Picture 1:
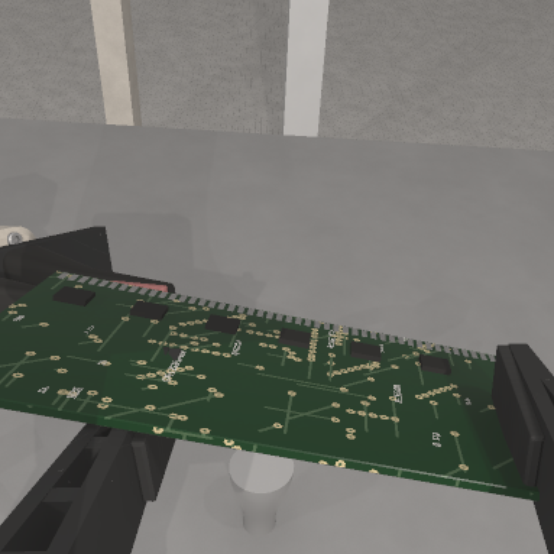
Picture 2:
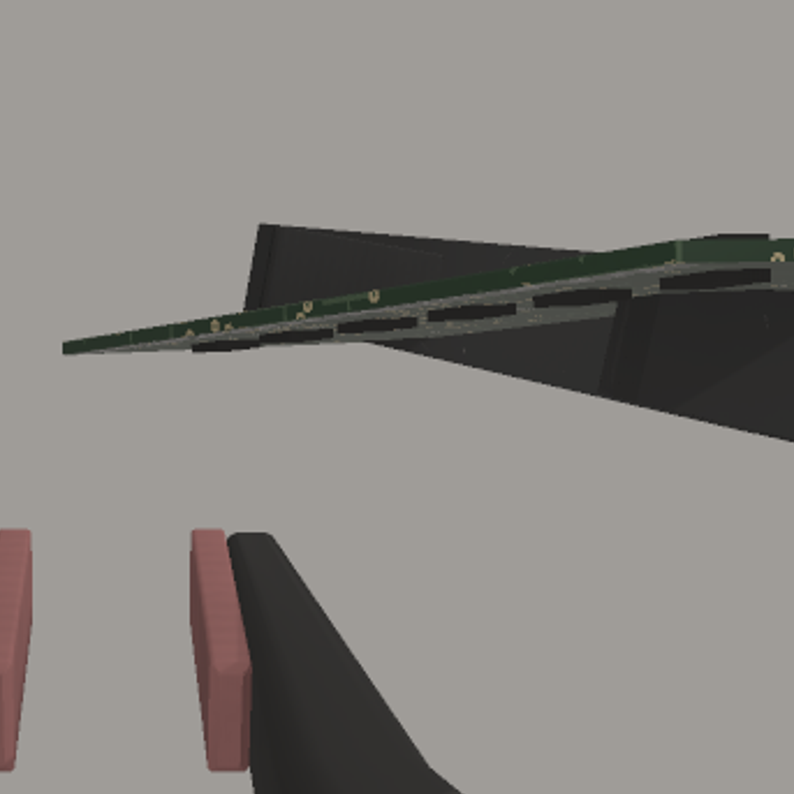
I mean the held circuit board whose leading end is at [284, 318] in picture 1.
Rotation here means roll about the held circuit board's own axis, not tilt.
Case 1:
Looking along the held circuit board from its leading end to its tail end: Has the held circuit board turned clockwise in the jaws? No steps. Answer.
No
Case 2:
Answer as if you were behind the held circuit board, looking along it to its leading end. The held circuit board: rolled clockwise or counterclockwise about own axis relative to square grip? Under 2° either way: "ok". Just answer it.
Clockwise
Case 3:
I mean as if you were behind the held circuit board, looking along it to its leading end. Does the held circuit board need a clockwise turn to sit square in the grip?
No
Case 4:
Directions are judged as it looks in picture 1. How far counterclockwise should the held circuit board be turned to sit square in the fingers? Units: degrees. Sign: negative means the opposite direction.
12.2
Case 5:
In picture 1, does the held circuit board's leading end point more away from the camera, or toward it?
Away
